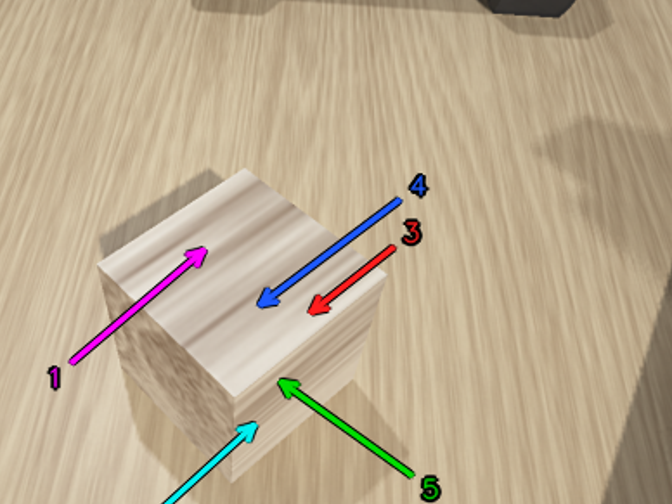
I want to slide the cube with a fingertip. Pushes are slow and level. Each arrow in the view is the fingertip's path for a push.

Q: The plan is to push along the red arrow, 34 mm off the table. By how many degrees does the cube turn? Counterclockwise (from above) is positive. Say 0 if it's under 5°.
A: -18
